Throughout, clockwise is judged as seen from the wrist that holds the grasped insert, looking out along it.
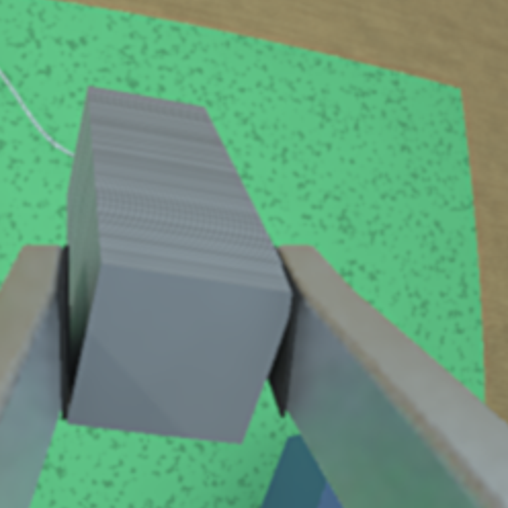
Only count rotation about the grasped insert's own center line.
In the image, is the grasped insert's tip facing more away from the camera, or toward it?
Away
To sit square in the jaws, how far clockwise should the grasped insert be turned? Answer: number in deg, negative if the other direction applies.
-11
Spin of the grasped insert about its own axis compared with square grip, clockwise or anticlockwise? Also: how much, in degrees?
11° clockwise
